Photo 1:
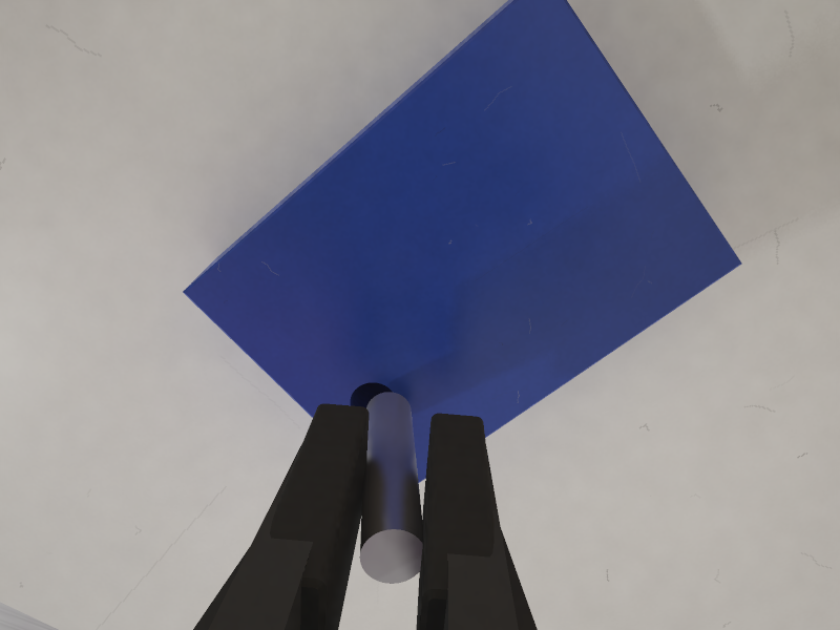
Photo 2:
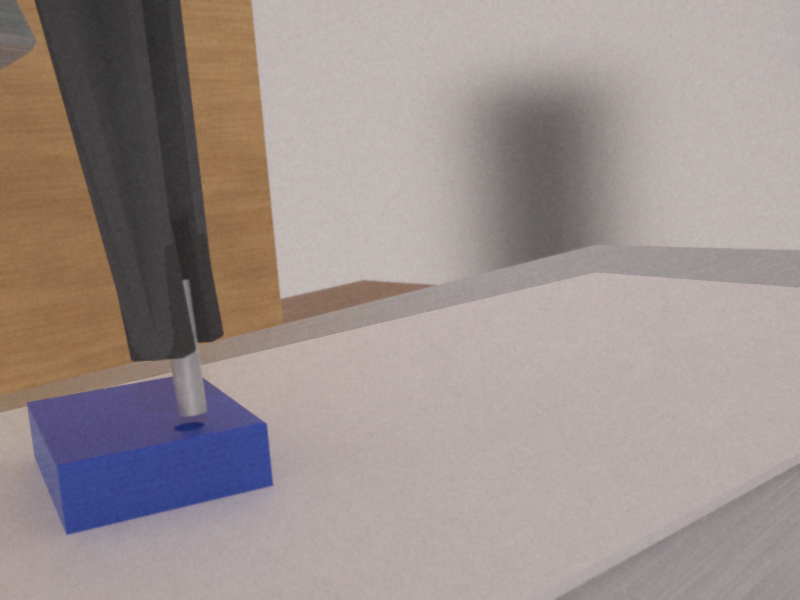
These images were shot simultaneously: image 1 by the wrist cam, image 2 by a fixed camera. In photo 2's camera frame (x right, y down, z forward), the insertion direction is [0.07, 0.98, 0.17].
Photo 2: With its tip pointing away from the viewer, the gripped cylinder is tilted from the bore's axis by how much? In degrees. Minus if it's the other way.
-5
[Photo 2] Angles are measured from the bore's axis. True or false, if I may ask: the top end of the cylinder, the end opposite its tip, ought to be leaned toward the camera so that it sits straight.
True
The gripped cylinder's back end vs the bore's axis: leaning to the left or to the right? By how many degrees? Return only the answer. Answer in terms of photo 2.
left, 1 deg
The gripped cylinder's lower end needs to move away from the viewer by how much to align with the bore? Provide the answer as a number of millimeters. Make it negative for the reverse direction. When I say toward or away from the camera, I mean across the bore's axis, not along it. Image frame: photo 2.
-2.2
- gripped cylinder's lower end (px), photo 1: x=388, y=412
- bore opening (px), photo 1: x=373, y=403
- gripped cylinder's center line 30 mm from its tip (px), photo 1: x=392, y=542
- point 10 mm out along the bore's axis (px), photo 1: x=368, y=439
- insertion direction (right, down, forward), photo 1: [0.00, -0.38, 0.92]
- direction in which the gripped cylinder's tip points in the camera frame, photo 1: [-0.06, -0.33, 0.94]
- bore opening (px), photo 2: x=189, y=426
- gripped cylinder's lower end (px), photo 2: x=192, y=413
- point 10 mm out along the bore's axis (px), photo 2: x=184, y=386
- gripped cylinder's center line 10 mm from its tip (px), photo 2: x=187, y=372
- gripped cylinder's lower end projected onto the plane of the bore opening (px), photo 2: x=193, y=423
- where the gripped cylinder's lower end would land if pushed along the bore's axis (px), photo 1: x=389, y=403
